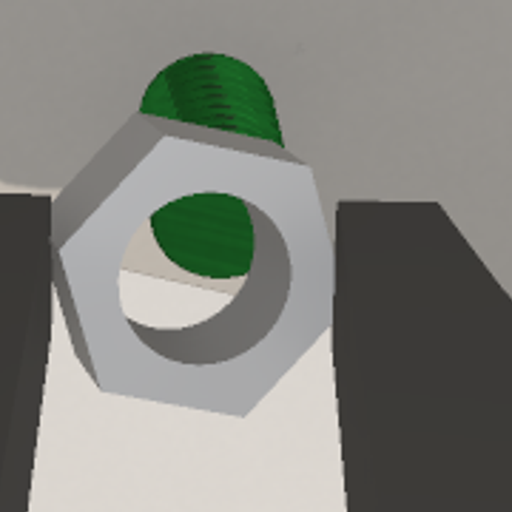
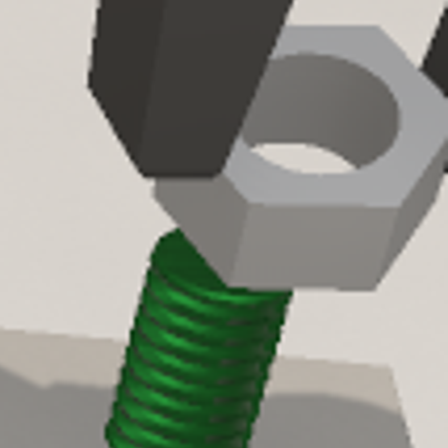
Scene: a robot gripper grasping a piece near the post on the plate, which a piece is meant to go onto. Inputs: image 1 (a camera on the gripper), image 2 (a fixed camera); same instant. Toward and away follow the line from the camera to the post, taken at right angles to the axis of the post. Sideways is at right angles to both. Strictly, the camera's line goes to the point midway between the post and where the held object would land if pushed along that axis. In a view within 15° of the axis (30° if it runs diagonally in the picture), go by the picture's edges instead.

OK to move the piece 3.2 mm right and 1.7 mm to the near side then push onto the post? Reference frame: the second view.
Not yet. That move goes the wrong way. Swing the piece's tail end 18° to the far side, pivoting on its leading end. Move the piece 3.2 mm left and 1.7 mm to the near side. Then guide it straight on.
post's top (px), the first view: x=224, y=216
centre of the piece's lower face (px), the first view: x=173, y=247
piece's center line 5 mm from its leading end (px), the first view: x=191, y=265
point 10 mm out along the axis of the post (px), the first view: x=236, y=291
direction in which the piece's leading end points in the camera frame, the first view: [-0.22, -0.24, 0.94]
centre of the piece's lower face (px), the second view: x=292, y=201
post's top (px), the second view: x=225, y=259
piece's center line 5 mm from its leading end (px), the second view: x=305, y=150
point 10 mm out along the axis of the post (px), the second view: x=260, y=130
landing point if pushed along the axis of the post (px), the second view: x=276, y=257
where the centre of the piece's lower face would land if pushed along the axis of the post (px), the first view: x=168, y=215
